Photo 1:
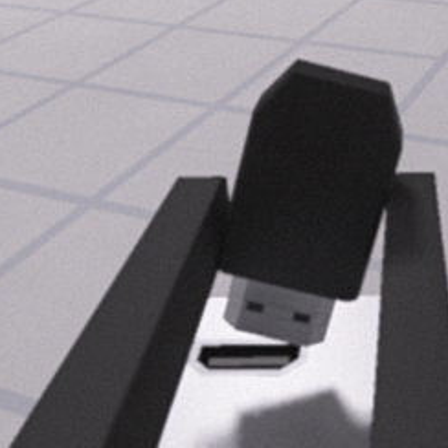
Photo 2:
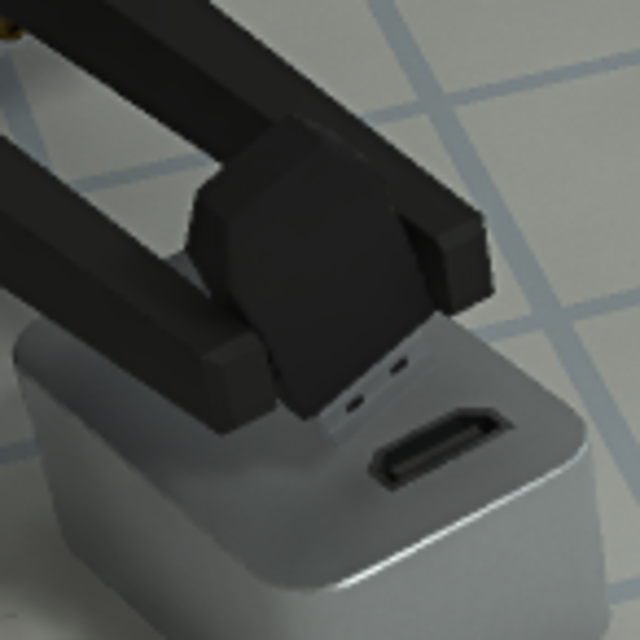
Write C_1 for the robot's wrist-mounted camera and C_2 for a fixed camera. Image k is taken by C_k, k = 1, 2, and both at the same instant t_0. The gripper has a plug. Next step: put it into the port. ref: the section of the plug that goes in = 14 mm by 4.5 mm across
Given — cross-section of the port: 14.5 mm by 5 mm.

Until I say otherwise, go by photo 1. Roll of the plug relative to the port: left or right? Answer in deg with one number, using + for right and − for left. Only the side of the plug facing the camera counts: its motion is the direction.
1
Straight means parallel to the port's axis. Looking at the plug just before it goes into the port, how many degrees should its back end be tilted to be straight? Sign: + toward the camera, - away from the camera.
+3°
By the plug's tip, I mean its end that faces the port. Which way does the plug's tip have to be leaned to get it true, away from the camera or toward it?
Away
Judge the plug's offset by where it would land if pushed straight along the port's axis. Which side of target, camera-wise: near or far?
Near.
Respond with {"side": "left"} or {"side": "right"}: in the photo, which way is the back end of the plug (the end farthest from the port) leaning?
{"side": "right"}
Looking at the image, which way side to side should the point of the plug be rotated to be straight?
Right
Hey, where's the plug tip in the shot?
(273, 330)
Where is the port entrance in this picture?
(248, 357)
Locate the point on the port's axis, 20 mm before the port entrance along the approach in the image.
(233, 237)
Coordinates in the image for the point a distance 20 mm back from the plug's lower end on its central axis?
(309, 197)
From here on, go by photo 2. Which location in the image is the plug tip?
(376, 397)
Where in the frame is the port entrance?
(435, 444)
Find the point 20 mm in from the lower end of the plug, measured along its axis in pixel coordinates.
(315, 278)
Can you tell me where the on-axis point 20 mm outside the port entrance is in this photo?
(409, 286)
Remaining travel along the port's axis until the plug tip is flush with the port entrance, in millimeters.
7.0 mm
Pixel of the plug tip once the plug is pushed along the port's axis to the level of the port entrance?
(386, 451)
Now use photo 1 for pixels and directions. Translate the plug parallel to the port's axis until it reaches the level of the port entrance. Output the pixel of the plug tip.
(278, 371)
